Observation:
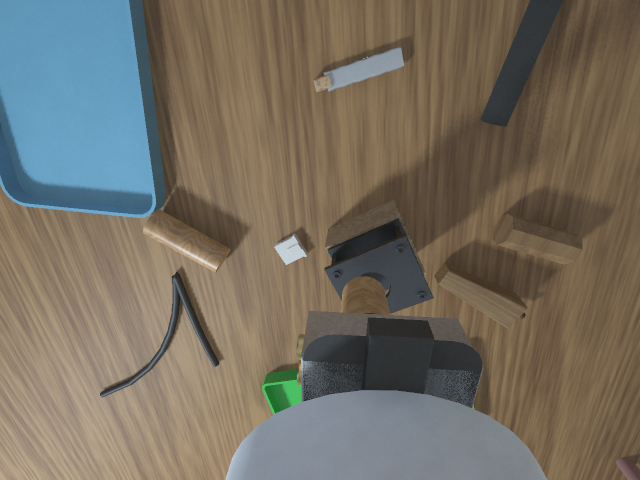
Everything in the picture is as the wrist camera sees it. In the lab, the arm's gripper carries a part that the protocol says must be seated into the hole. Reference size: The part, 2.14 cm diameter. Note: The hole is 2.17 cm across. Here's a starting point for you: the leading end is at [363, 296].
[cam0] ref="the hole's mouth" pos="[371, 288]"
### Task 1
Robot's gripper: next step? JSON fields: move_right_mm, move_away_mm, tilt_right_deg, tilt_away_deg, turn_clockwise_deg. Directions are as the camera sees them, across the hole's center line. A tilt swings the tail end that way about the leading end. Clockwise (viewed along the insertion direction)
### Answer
{"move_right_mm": 4.7, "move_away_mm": 12.8, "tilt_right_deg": -1, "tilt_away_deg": 6, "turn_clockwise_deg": 0}
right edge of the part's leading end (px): [385, 294]
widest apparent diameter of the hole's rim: 37 px
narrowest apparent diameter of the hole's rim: 32 px
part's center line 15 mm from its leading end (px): [364, 311]
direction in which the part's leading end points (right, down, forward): [0.09, -0.30, 0.95]
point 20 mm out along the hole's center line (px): [374, 308]
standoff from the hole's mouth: 27.4 mm
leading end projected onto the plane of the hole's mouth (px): [362, 269]
